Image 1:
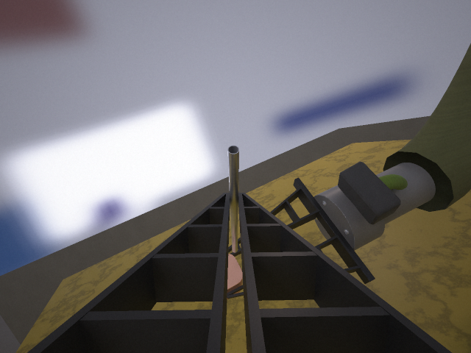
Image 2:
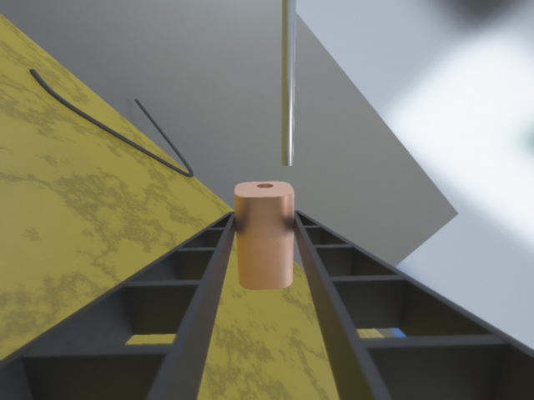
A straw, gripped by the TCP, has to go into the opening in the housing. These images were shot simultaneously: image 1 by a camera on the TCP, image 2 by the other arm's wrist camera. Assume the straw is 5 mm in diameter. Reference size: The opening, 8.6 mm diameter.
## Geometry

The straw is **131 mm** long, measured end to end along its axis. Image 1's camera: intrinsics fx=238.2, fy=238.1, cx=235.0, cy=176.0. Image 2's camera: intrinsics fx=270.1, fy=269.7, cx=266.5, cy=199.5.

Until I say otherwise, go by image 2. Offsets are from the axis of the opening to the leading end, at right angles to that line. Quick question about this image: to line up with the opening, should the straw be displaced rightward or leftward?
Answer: It should be displaced leftward.
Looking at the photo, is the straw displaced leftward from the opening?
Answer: No
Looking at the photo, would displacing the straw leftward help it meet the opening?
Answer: Yes
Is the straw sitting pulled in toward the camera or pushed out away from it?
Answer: Pulled in toward the camera, 18 mm.
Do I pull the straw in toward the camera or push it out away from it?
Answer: Push it out away from the camera, 18 mm.
